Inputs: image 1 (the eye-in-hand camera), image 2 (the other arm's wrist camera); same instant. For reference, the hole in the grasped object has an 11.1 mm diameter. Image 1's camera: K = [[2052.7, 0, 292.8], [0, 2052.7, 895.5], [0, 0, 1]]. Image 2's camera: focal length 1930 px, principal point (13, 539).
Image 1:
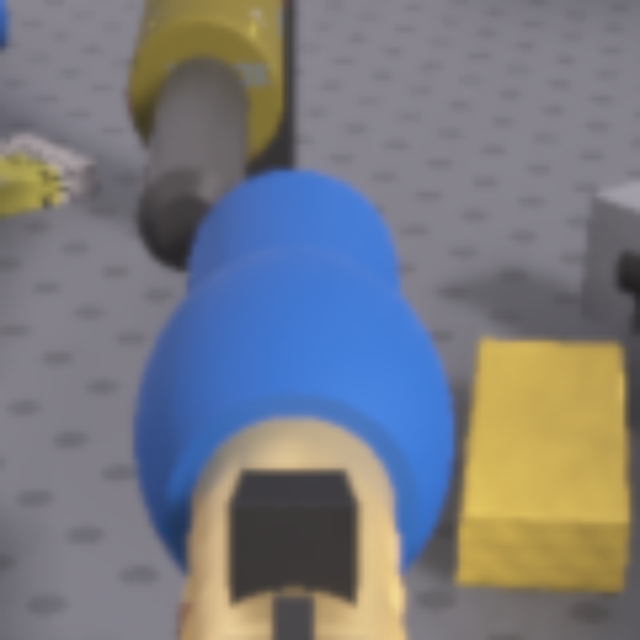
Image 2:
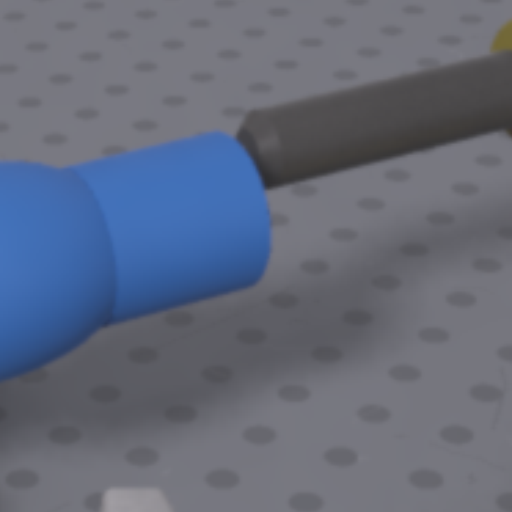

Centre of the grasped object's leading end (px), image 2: (231, 210)
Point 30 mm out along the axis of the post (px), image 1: (174, 350)
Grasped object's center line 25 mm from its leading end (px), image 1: (293, 381)
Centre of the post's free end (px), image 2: (247, 153)
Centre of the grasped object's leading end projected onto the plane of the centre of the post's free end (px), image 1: (293, 244)
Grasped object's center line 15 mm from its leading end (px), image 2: (121, 238)
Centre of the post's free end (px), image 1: (189, 228)
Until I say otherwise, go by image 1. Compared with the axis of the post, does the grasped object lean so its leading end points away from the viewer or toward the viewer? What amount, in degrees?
0 degrees
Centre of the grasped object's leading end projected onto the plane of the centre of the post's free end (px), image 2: (288, 195)
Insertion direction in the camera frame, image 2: [0.91, -0.28, 0.32]
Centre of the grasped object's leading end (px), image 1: (293, 274)
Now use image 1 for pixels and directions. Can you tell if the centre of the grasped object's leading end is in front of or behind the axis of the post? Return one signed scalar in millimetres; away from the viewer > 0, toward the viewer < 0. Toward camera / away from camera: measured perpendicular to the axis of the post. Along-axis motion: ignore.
0.8
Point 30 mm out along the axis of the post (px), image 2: (32, 206)
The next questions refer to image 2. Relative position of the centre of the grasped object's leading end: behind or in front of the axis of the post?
In front
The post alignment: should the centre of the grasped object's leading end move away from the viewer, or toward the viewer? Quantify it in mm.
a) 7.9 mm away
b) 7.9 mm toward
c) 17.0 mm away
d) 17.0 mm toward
a
